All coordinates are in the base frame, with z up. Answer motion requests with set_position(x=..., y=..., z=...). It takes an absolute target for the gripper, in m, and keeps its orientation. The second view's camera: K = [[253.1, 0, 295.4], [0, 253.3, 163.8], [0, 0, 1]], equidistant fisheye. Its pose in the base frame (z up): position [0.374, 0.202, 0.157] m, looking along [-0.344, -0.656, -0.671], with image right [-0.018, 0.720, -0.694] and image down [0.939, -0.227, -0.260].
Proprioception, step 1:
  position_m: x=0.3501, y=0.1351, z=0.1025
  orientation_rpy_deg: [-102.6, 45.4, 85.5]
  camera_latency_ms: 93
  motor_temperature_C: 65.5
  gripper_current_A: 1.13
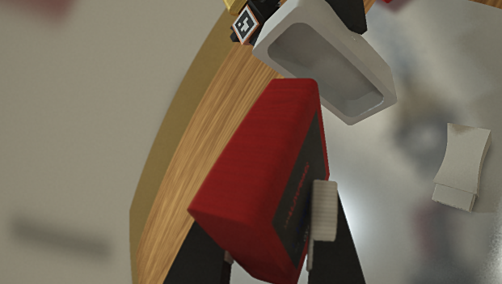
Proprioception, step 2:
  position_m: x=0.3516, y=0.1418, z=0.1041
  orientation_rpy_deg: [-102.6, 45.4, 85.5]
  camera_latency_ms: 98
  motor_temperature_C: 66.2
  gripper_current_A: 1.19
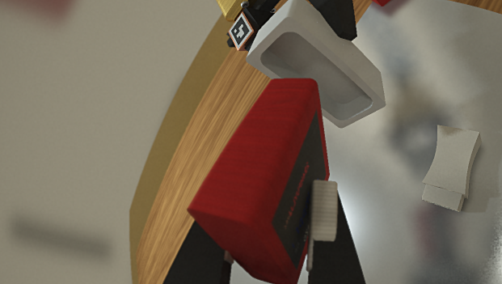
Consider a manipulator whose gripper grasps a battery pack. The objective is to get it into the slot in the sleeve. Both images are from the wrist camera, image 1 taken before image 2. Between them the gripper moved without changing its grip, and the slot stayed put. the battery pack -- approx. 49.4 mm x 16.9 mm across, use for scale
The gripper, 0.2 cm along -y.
set_position(x=0.3516, y=0.1398, z=0.1041)
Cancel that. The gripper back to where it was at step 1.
set_position(x=0.3501, y=0.1351, z=0.1025)
